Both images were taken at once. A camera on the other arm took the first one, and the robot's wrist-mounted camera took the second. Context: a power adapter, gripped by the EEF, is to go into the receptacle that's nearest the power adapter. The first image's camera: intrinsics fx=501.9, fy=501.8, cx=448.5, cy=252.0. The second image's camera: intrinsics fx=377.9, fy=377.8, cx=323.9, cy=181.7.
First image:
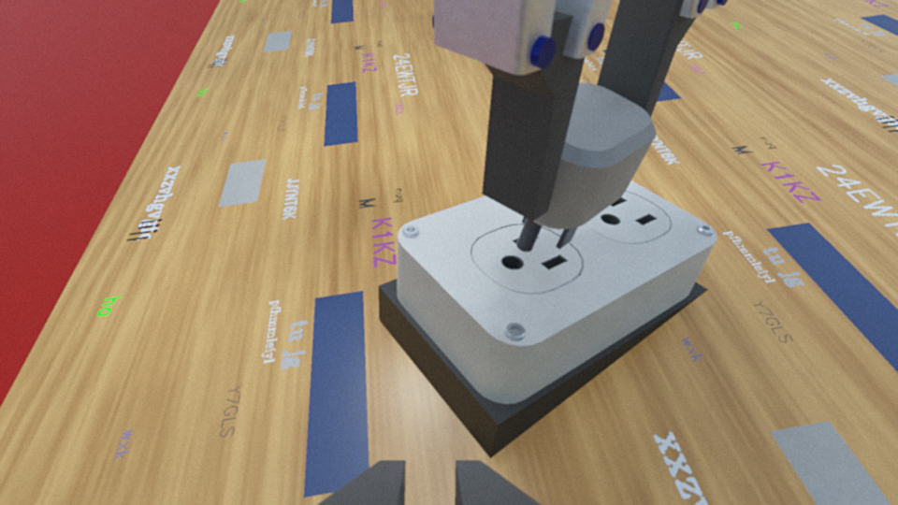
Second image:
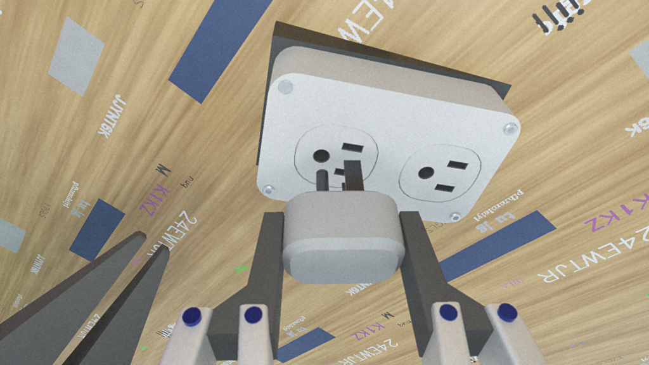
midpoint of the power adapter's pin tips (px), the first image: [535, 239]
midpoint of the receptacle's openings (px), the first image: [527, 255]
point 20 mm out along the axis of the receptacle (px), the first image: [539, 199]
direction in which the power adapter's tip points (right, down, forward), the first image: [-0.19, 0.70, 0.69]
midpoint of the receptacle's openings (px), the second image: [335, 158]
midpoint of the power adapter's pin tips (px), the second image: [337, 172]
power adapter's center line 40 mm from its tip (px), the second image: [343, 266]
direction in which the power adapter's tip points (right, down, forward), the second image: [-0.03, -0.76, 0.65]
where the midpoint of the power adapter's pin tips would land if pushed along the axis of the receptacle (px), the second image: [336, 161]
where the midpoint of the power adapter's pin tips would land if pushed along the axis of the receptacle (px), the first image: [531, 257]
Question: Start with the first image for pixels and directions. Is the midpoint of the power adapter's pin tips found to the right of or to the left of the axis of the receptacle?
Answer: right
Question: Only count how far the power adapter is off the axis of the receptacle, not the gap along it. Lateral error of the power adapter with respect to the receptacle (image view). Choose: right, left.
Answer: Right
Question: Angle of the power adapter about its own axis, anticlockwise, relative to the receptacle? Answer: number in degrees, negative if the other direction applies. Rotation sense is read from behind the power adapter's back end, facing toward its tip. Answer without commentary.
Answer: 11
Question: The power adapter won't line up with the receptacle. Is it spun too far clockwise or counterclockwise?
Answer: It's spun 11° too far counterclockwise.
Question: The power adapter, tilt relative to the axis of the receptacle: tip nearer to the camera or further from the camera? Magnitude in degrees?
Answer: further, 4°
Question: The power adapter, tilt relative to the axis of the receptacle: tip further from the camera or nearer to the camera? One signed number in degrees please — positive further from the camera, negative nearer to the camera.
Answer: 4
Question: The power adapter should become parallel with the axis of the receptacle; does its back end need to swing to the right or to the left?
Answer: left
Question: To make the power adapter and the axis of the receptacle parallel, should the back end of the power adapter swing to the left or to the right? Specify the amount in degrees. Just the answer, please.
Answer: left, 8°
